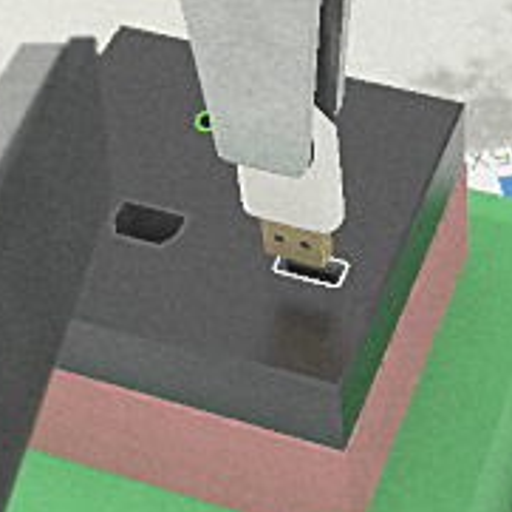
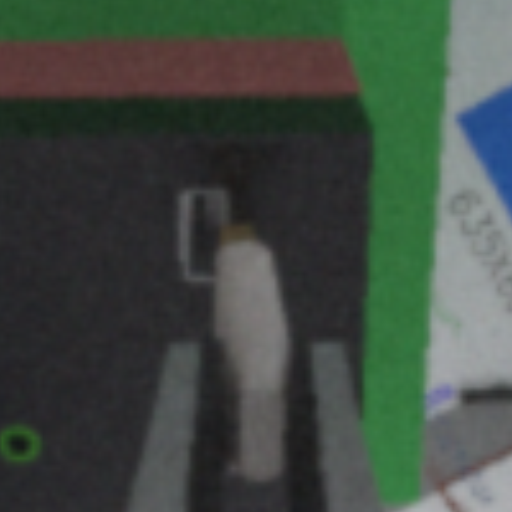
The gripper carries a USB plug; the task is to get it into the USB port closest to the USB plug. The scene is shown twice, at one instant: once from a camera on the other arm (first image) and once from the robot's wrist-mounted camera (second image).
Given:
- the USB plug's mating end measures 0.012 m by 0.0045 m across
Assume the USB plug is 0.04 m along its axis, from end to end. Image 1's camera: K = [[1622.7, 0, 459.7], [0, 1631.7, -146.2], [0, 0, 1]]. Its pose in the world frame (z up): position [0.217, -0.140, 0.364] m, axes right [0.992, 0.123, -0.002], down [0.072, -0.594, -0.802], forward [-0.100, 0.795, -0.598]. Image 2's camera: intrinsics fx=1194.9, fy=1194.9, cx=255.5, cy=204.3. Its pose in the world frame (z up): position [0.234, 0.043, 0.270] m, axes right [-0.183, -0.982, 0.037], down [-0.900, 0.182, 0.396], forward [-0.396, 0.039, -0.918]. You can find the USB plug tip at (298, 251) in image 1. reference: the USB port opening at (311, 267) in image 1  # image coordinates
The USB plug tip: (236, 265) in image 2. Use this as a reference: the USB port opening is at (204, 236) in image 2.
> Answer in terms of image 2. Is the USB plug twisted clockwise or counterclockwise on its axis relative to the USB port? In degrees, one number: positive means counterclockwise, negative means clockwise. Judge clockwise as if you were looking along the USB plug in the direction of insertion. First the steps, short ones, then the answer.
Across its leading end, its midline runs from (220, 265) to (253, 264)
Matched to the USB port, that would run from (220, 265) to (253, 264)
So it's rolled about 0°
So: 0
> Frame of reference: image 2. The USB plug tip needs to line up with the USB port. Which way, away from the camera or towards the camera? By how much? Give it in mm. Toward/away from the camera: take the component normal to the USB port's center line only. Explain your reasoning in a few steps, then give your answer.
Image 2: leading end at (236, 265), USB port at (204, 236)
Image 1: leading end at (298, 251), USB port at (311, 267)
Let g be the gap along the axis, d the offset away from image 2's camera, and s the offset to the right in image 2
s ≈ 4.4 mm
In image 2 it looks 4.0 mm out along the axis: 0.42 g + 0.91 d - 0.03 s = 4.0
In image 1 it looks 3.0 mm out along the axis: 0.63 g + 0.33 d - 0.7 s = 3.0
Solving: g = 9.6 mm, d = 0.1 mm
So: 0.1 mm towards
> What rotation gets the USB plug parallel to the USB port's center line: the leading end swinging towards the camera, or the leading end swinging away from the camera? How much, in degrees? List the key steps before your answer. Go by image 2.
Leading end at (236, 265)
30 mm back along its center line: (254, 382)
If it were straight, that would be at (242, 382)
The difference has a component of 0.0 px away from the camera
At about 7.58 px/mm, that's 0.0 / 7.58 = 0.0 mm
Its rear end leans asin(0.0 / 30) = 0° that way
So: 0 deg
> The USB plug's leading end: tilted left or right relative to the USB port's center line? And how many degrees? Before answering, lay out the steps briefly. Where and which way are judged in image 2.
Leading end at (236, 265)
30 mm back along its center line: (254, 382)
If it were straight, that would be at (242, 382)
The difference has a component of 11.5 px right
At about 8.82 px/mm, that's 11.5 / 8.82 = 1.3 mm
Its rear end leans asin(1.3 / 30) = 2° that way, so its leading end points left
So: 2 deg left
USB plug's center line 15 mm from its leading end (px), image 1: (292, 199)
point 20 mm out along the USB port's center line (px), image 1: (304, 196)
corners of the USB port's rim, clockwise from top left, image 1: (285, 248), (346, 264), (337, 285), (274, 269)
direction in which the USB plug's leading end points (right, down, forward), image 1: [0.02, 0.78, 0.63]
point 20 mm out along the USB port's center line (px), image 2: (204, 301)
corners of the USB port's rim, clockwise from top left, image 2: (185, 195), (222, 194), (223, 275), (187, 276)
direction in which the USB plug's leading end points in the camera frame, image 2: [-0.08, -0.39, 0.92]
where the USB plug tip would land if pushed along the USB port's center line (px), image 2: (235, 236)
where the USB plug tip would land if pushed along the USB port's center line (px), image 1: (302, 284)
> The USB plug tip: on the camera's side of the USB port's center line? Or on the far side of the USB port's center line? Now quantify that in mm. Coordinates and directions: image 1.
3.9 mm to the camera's side
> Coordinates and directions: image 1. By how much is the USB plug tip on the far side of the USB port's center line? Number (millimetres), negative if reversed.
-3.9
